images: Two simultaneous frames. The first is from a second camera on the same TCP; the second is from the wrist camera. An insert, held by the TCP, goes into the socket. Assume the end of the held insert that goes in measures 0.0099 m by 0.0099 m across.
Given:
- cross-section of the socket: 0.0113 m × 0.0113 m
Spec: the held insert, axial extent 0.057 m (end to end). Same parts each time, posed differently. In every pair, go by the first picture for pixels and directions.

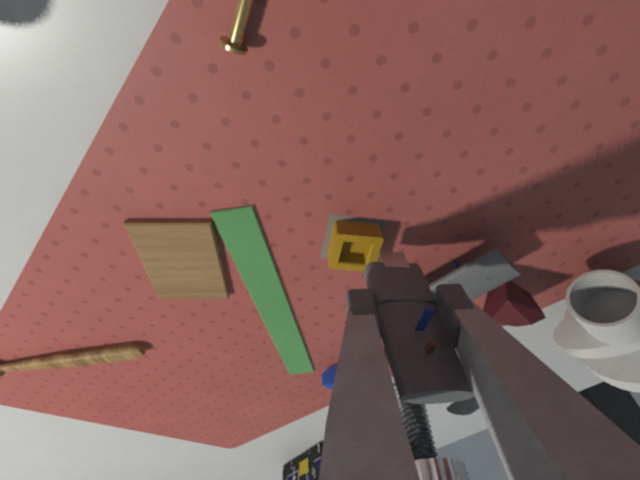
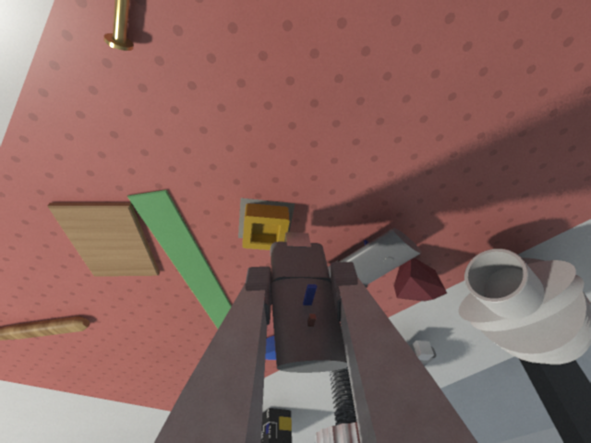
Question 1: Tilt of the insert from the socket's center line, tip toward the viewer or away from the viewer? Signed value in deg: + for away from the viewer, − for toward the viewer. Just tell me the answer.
0
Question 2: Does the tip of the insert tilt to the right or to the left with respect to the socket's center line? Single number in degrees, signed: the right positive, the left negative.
-3
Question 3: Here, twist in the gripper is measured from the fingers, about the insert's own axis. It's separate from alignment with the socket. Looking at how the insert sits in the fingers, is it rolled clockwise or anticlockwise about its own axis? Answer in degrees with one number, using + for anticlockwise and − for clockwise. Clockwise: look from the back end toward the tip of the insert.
-11
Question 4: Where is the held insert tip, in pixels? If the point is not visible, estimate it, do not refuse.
x=388, y=260
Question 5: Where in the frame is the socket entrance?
x=355, y=254

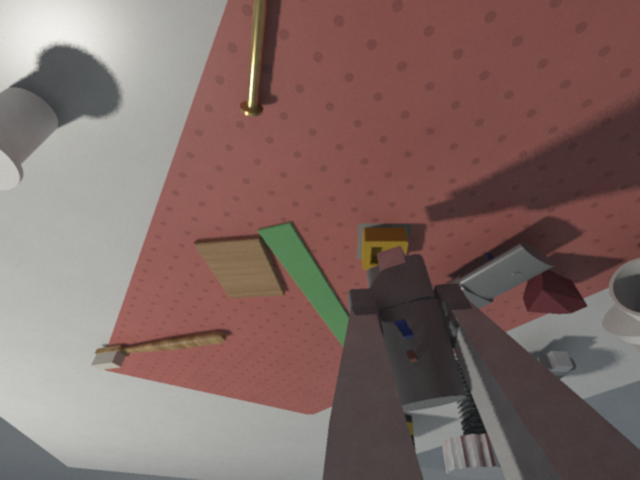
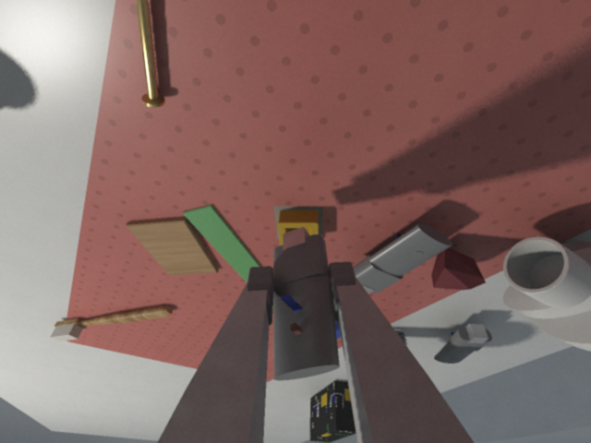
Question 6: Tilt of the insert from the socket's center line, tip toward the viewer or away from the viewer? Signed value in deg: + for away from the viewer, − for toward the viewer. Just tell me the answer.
-3
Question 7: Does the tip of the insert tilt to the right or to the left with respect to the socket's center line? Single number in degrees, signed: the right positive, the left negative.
-5
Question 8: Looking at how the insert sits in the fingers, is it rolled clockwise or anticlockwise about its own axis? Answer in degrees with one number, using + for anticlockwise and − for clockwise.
+24
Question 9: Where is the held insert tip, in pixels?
x=392, y=256
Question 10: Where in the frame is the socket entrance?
x=384, y=256

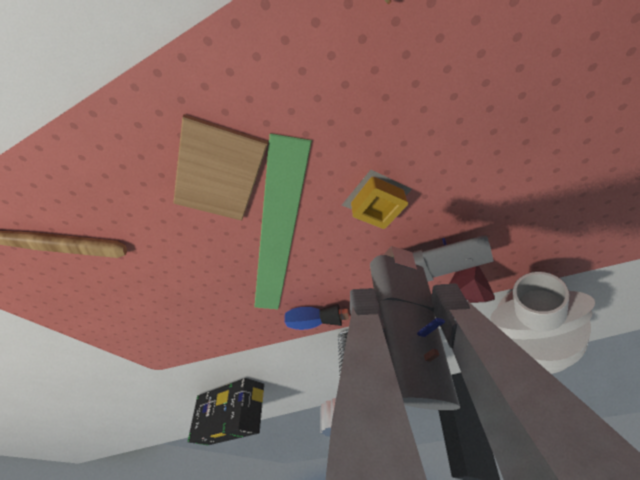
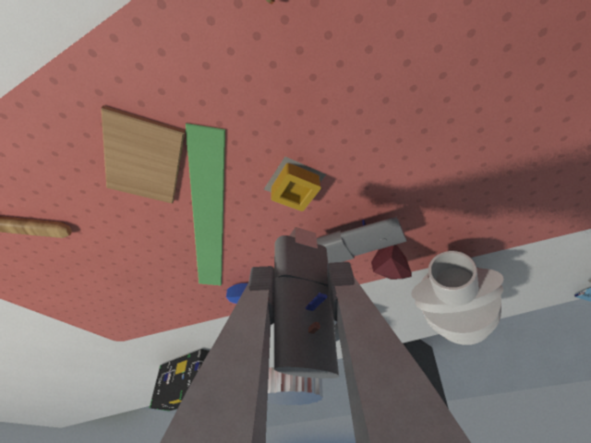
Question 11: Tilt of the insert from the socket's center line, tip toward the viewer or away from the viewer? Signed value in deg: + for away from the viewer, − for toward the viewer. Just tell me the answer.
0
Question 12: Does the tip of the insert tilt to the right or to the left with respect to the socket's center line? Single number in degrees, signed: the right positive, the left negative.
0
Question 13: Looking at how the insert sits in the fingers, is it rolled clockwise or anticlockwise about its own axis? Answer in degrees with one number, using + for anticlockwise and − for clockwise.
-28
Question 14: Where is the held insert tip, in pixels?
x=394, y=256
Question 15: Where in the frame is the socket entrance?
x=380, y=209
